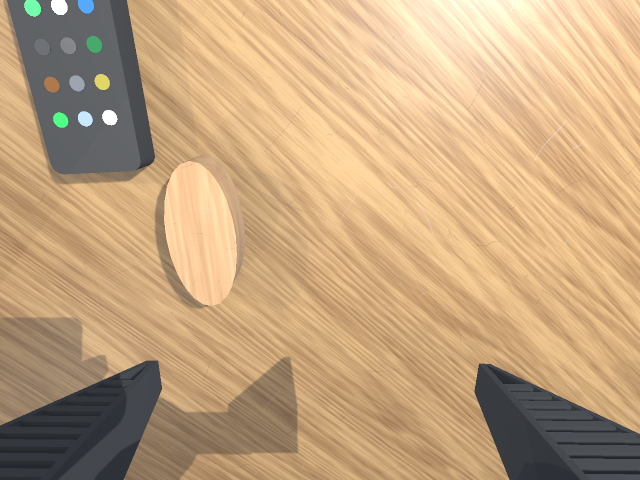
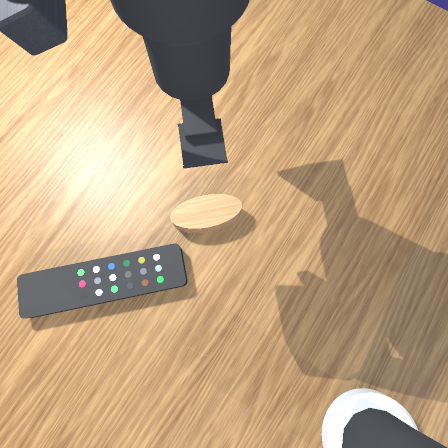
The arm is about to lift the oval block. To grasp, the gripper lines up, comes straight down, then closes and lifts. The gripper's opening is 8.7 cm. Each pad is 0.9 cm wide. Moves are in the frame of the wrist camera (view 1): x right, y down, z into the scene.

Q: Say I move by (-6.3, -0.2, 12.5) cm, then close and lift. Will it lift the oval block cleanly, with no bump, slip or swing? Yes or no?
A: No

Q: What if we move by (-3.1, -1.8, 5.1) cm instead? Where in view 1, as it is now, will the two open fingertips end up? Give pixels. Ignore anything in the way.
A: (133, 286) and (348, 289)

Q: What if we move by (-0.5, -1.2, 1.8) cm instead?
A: (167, 316) and (438, 319)

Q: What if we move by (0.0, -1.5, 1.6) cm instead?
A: (180, 309) and (456, 312)

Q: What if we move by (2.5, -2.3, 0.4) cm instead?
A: (254, 289) and (558, 292)

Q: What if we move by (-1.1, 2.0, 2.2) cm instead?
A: (154, 412) and (417, 415)
